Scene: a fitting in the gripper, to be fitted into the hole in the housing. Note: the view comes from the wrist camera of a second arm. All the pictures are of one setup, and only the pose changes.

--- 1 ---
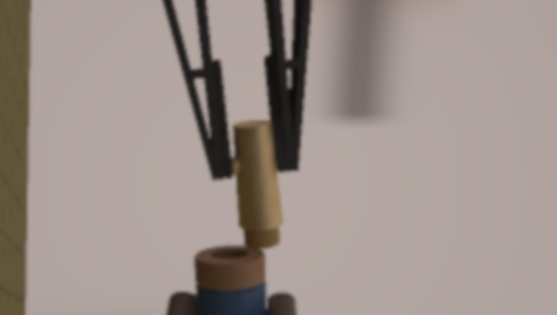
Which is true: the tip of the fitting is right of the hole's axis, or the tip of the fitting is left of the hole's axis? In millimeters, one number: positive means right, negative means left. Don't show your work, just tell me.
8.3
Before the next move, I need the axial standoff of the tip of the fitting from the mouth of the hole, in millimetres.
1.1 mm

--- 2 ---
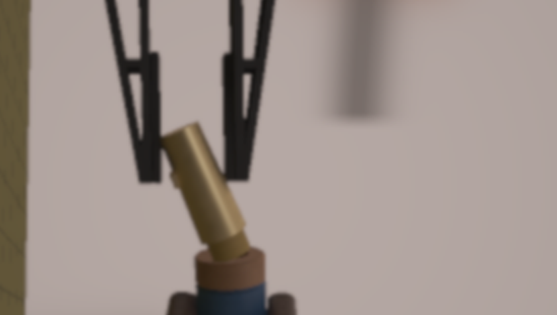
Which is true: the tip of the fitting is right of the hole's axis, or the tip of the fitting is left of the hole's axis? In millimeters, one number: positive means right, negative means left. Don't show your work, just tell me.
0.7
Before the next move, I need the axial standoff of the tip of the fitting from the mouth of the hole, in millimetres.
3.1 mm

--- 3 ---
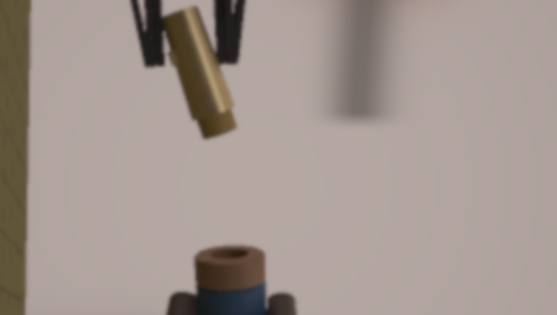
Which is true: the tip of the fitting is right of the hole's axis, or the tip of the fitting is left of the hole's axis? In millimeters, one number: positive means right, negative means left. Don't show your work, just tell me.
-1.0
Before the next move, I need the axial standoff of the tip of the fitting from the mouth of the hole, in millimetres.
29.0 mm

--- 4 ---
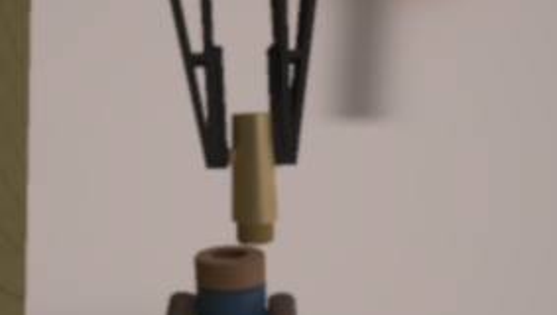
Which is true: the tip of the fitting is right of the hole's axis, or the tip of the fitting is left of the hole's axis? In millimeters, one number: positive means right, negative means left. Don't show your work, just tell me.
6.4
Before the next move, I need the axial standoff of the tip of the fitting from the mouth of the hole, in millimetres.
3.6 mm

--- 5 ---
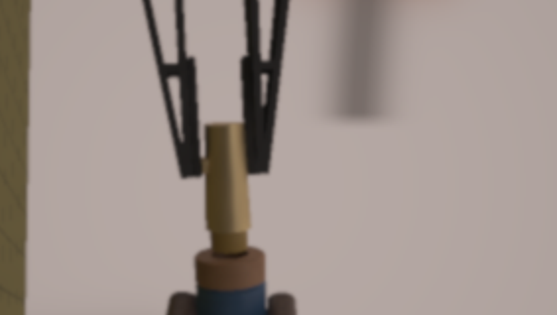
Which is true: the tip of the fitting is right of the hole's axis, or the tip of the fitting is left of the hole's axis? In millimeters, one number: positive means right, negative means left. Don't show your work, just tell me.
0.0
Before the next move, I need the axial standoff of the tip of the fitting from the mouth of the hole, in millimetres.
1.3 mm
